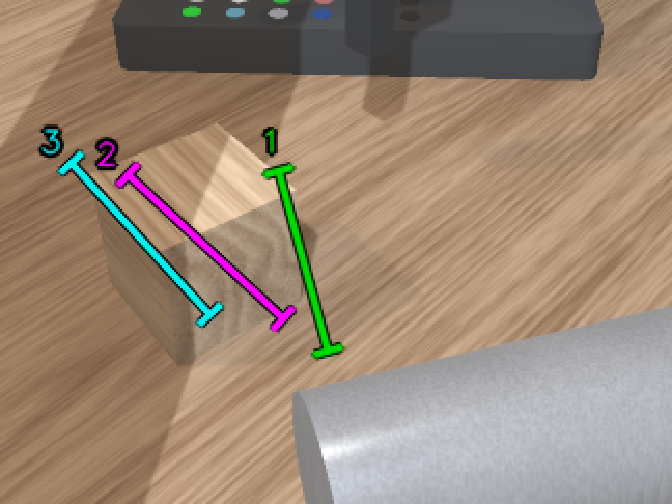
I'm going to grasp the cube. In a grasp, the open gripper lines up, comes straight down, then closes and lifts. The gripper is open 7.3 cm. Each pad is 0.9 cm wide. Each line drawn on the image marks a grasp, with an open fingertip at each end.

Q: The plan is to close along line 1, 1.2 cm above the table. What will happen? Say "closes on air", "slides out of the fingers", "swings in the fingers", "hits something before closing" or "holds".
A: slides out of the fingers
